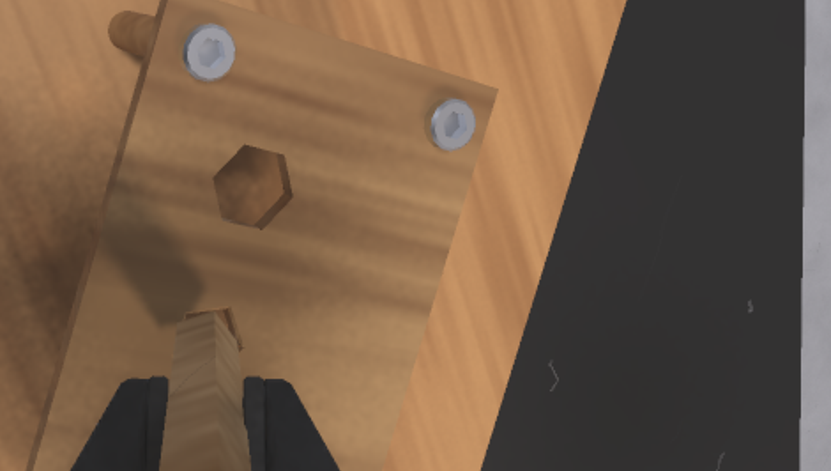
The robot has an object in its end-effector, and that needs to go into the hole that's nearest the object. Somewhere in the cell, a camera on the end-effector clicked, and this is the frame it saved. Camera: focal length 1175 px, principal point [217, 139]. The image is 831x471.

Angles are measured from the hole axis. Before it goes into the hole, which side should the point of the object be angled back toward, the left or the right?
It should be angled back toward the left.
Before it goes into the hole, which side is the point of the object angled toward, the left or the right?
It's angled toward the right.
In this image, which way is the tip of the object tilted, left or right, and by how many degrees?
Right, 21 degrees
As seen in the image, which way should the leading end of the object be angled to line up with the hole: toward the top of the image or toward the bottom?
top
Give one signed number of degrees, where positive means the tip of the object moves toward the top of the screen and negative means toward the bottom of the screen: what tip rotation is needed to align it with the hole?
7
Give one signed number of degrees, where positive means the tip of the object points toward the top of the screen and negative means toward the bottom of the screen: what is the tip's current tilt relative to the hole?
-7
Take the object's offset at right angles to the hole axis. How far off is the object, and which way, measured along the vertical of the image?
1.4 mm toward the top
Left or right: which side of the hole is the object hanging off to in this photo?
left
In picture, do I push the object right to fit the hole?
Yes
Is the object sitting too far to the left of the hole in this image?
Yes
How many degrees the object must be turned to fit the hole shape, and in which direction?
16° clockwise
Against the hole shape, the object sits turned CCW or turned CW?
CCW
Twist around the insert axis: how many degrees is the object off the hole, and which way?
16°, counterclockwise
